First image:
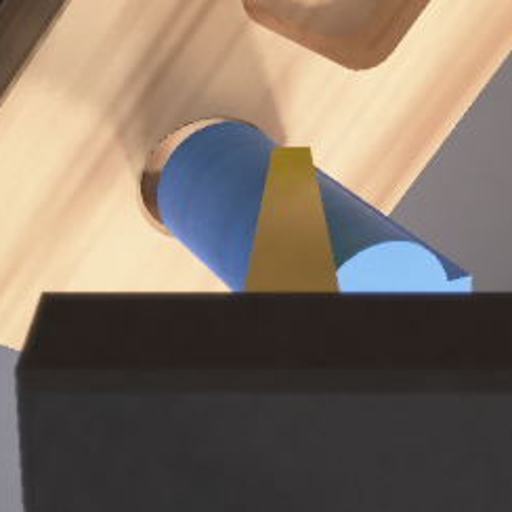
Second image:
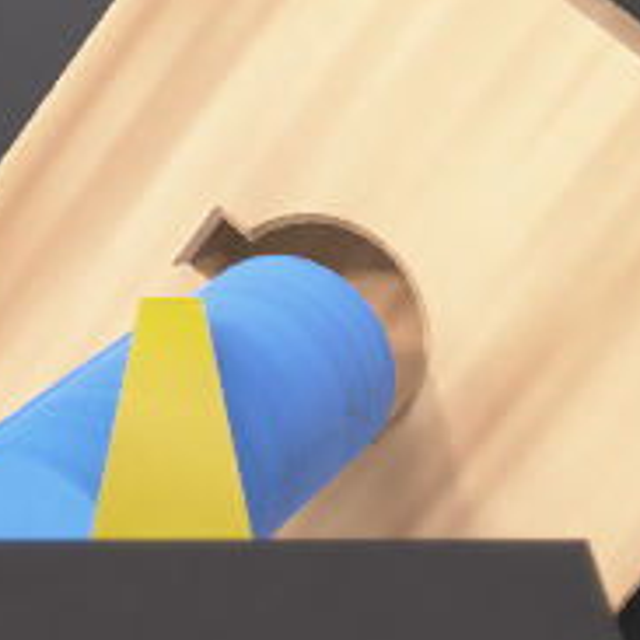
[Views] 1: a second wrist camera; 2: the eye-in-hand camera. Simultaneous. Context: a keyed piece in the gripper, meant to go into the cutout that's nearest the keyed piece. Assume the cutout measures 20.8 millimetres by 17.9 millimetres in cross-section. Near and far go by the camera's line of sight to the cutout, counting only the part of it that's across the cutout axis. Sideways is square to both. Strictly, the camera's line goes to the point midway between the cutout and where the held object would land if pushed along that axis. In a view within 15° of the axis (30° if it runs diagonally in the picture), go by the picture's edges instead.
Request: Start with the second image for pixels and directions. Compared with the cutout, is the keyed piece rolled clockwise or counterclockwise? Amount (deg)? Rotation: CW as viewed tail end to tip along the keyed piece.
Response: counterclockwise, 32°
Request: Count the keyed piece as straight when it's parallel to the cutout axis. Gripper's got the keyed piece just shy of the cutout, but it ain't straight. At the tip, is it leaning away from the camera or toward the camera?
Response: Toward
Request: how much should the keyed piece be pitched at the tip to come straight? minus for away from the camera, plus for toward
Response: -12°
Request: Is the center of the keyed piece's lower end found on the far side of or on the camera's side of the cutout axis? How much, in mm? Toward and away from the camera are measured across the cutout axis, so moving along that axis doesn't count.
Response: far side, 1 mm
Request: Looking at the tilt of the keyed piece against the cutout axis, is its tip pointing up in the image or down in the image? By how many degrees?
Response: up, 6°
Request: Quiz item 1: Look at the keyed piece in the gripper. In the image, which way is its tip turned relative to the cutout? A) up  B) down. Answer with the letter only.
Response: A
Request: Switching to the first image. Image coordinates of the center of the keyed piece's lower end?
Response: (219, 185)
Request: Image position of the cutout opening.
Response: (207, 179)
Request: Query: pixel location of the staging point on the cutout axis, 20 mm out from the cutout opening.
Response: (257, 269)
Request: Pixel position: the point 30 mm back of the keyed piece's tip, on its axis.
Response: (331, 277)
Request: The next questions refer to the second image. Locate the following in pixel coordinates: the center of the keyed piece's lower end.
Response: (291, 361)
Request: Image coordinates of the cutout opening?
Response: (312, 335)
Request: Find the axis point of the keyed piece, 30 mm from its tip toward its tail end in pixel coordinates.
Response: (104, 514)
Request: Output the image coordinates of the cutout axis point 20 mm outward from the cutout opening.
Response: (229, 377)
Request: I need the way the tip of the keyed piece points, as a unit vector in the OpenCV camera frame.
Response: [0.47, -0.25, 0.85]
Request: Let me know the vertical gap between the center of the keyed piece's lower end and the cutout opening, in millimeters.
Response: 4 mm
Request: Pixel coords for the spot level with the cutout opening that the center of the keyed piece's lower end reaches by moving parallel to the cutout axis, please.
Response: (306, 353)
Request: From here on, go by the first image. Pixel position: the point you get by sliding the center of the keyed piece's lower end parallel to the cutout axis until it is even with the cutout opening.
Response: (210, 169)
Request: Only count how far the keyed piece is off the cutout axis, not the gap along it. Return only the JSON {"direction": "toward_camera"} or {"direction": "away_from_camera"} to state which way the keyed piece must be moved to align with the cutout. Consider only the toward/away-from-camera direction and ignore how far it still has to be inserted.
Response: {"direction": "away_from_camera"}
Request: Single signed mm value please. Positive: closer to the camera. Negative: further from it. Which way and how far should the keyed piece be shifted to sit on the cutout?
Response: -1
